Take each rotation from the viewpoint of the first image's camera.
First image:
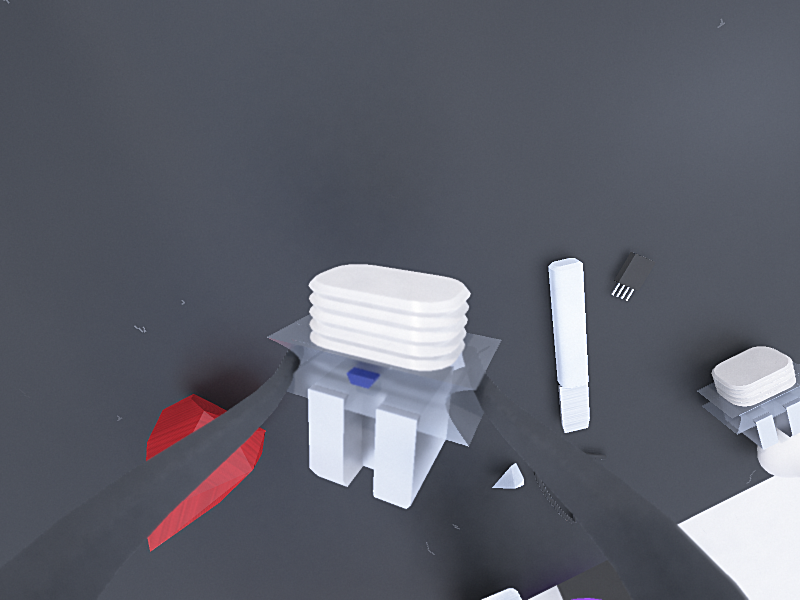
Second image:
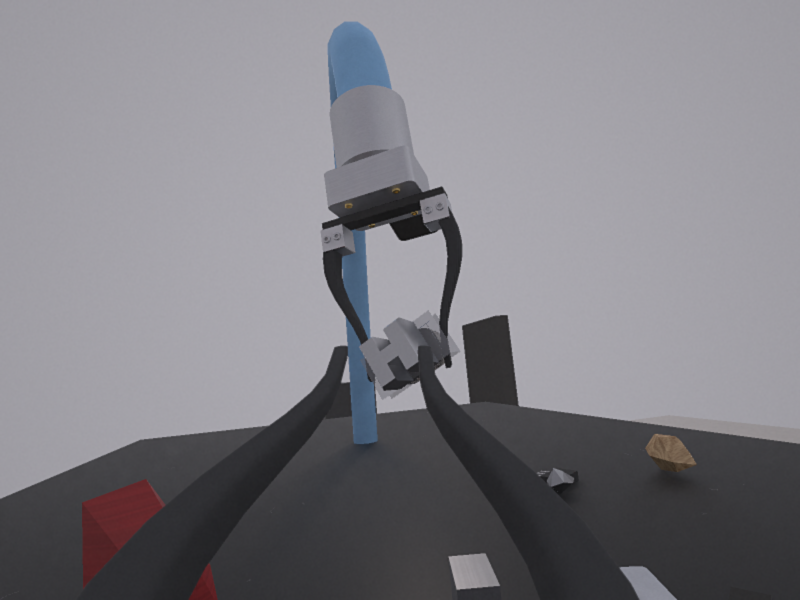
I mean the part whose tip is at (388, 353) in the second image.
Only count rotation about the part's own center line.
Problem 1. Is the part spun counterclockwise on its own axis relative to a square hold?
No
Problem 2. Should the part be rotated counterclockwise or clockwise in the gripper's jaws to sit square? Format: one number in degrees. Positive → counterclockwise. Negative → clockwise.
23.2
